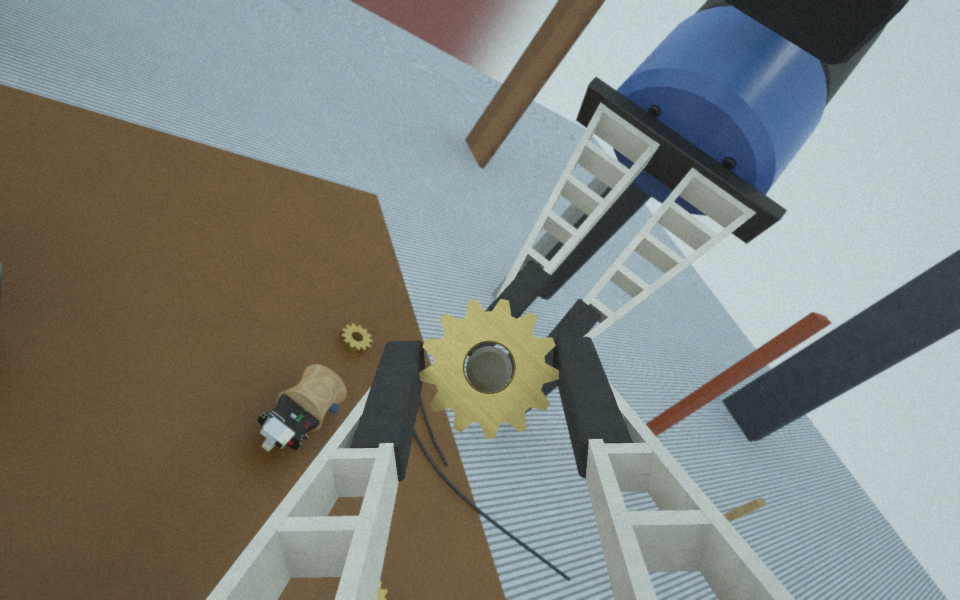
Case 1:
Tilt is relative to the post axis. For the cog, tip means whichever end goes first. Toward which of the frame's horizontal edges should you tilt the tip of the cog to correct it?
Toward the bottom edge
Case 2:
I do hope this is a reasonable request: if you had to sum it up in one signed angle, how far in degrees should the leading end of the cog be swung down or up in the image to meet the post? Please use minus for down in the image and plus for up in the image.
-6°
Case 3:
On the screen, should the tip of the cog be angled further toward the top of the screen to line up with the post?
No
